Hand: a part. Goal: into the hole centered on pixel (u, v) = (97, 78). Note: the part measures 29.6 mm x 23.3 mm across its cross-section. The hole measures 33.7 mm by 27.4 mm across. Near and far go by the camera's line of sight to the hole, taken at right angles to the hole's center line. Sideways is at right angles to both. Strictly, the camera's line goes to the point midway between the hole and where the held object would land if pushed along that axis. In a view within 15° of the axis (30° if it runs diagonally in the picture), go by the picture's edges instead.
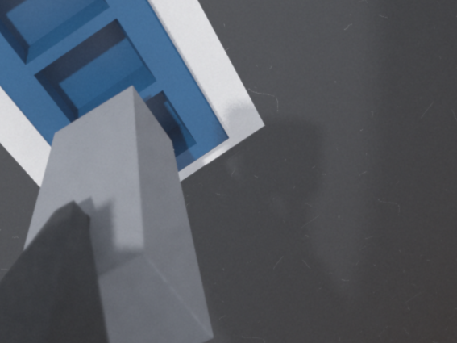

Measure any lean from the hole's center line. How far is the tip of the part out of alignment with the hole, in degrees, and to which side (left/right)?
11 degrees, right
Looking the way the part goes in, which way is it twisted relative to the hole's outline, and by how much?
Counterclockwise, 2°
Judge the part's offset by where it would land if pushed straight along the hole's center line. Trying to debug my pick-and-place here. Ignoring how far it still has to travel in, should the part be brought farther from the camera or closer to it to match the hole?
Closer
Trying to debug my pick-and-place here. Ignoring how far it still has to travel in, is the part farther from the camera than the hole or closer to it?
Farther
